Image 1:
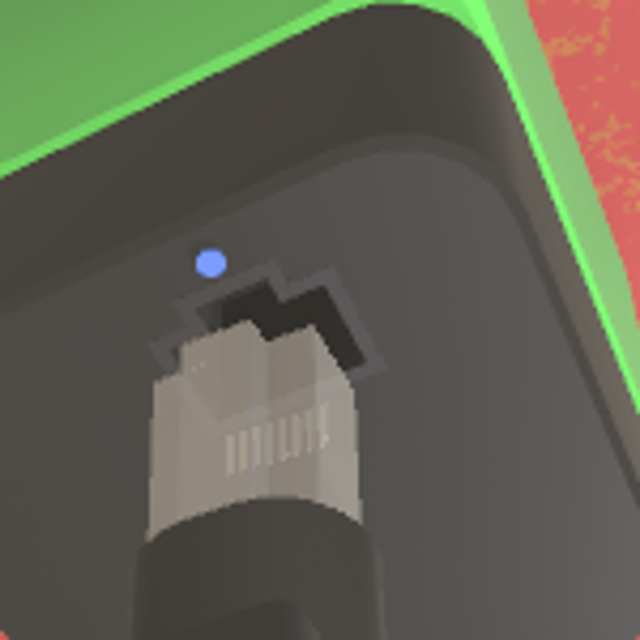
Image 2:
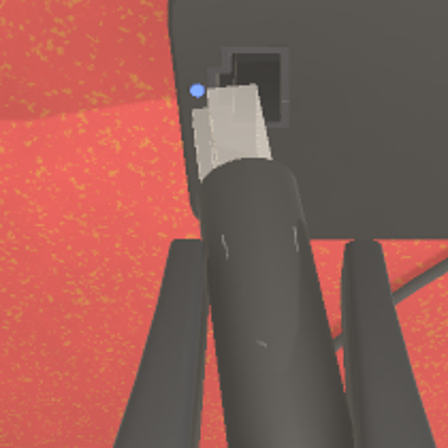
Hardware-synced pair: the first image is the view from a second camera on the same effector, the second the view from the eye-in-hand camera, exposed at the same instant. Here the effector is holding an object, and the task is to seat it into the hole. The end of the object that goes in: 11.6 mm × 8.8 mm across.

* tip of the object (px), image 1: (254, 384)
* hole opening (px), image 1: (268, 356)
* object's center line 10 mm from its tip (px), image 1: (255, 501)
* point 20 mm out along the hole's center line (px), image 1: (263, 549)
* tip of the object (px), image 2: (232, 118)
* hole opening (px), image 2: (256, 89)
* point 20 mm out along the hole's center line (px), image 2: (253, 185)
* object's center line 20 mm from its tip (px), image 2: (251, 227)
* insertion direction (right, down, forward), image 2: [0.02, -0.77, 0.64]
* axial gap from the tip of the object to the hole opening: 0.0074 m
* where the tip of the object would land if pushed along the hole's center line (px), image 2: (234, 85)
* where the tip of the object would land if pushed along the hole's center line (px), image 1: (256, 318)
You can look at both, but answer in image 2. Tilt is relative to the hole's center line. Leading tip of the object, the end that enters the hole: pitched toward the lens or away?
Toward the lens
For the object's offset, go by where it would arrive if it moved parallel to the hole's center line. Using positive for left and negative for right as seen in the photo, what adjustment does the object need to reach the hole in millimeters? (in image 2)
-3.2 mm
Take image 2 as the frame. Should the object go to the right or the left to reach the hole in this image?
The right
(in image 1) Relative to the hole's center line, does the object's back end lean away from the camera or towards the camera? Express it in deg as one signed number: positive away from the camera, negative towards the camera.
9
